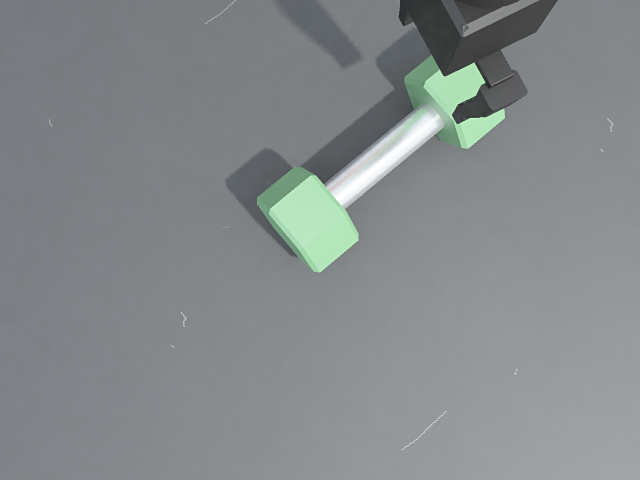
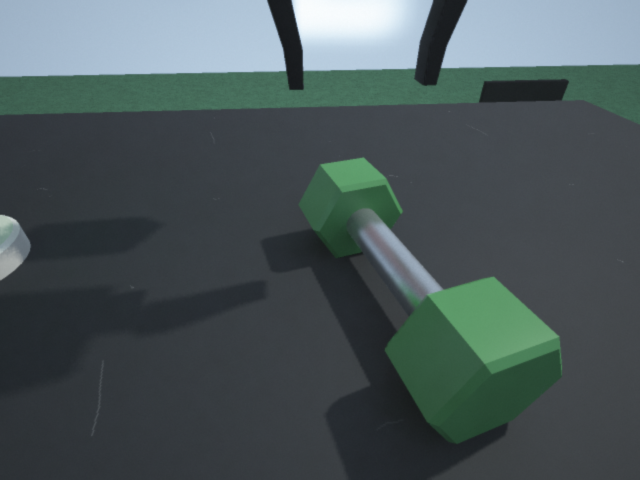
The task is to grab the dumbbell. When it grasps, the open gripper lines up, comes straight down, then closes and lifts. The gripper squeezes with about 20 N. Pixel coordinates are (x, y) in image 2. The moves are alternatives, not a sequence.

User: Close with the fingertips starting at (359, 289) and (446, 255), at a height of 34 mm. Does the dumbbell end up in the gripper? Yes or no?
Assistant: No

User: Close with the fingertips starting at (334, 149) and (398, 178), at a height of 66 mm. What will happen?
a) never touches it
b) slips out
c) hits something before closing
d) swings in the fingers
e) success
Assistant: a
